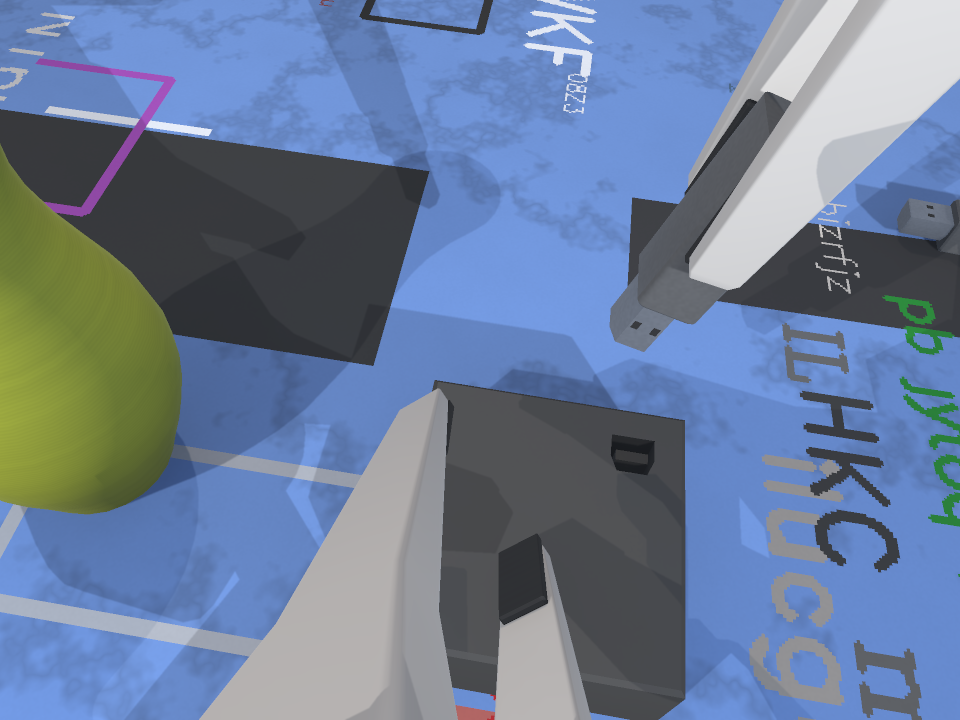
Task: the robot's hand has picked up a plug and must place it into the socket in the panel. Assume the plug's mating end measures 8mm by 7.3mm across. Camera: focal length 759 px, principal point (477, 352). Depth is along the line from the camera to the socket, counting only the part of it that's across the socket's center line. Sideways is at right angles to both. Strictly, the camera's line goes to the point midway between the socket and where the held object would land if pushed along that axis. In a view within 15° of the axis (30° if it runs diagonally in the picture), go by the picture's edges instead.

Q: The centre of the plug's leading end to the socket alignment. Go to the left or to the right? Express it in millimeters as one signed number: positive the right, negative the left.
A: 8.9
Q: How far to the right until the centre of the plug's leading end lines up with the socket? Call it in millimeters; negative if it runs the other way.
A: 8.9
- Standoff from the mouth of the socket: 27.3 mm
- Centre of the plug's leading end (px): (629, 331)
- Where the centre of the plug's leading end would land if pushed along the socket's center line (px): (601, 412)
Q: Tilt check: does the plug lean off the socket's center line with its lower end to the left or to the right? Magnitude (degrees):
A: Left, 15°
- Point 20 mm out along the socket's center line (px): (657, 401)
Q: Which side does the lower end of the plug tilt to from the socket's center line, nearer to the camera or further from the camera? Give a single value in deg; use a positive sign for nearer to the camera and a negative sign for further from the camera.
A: 7
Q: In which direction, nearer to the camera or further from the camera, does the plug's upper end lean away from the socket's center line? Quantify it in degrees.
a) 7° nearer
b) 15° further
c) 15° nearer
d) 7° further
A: d
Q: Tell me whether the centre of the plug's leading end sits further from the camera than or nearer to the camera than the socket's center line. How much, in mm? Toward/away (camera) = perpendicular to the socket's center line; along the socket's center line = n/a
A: Further, 6.6 mm
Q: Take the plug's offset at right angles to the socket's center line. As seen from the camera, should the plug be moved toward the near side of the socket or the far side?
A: near
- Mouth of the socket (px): (632, 455)
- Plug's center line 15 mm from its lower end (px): (675, 278)
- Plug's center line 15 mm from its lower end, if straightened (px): (649, 275)
